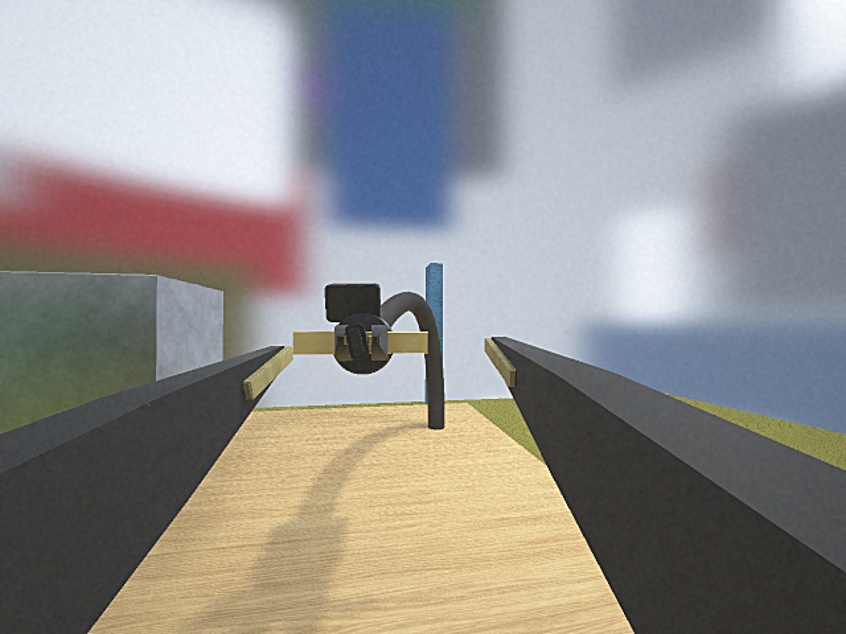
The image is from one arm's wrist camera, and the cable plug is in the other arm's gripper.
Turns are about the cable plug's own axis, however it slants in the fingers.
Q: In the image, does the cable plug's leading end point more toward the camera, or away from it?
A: toward
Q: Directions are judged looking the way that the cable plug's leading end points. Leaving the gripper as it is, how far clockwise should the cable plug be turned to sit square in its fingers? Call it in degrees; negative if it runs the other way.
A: -12
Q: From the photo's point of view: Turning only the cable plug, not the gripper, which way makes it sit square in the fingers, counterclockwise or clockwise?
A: clockwise
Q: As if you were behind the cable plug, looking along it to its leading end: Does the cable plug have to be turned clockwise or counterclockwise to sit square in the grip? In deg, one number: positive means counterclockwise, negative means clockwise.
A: +12
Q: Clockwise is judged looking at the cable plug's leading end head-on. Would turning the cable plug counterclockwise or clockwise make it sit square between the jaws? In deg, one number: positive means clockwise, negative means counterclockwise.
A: +12
